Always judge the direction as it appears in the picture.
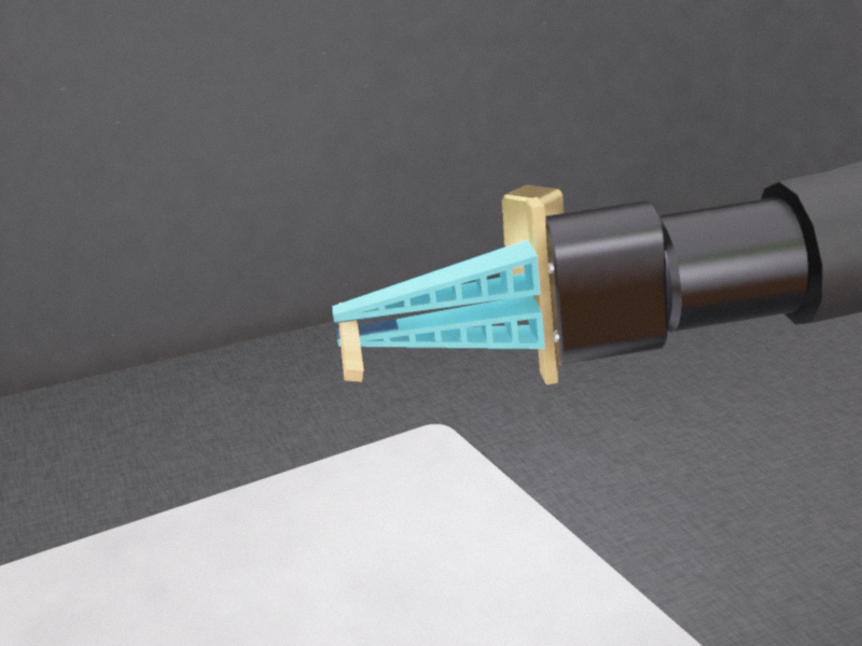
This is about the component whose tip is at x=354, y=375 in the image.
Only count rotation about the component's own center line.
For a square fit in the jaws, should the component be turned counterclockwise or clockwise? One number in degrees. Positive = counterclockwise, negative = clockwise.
15
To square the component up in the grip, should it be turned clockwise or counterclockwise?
counterclockwise
